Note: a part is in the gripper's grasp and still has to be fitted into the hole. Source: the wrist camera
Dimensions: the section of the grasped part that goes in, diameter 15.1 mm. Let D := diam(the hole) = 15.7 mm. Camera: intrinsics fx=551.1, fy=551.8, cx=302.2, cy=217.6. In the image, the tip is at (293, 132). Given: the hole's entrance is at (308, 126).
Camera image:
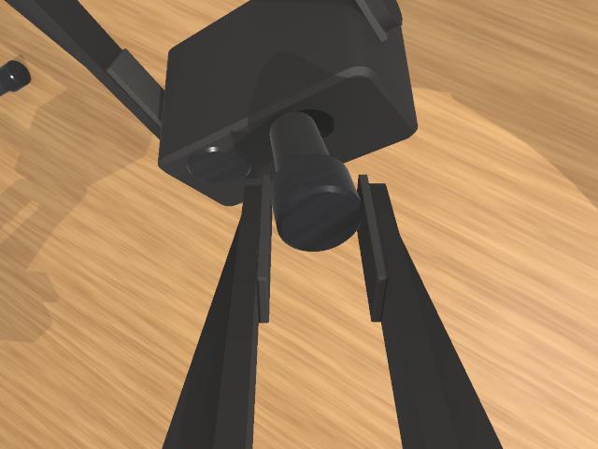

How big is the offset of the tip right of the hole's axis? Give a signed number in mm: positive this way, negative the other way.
-4.5

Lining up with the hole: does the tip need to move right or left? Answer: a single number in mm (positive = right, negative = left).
+4.5

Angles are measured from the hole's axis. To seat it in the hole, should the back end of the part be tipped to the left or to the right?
left

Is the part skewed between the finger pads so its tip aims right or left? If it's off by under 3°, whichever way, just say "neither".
left

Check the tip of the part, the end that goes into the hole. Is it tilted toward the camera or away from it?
Away from it

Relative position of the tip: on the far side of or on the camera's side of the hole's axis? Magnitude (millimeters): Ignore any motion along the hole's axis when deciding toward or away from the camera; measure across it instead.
camera's side, 2.3 mm

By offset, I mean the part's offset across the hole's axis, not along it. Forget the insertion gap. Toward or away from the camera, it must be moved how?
Away from the camera

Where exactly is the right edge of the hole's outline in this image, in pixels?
(335, 124)

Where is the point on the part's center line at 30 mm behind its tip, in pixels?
(314, 199)

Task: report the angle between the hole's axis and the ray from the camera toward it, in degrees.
53°

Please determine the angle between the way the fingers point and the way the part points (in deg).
10°

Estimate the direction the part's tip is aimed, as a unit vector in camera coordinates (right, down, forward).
[-0.18, -0.67, 0.72]

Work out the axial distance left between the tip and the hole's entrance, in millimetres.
3.6 mm

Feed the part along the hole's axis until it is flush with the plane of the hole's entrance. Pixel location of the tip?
(292, 122)
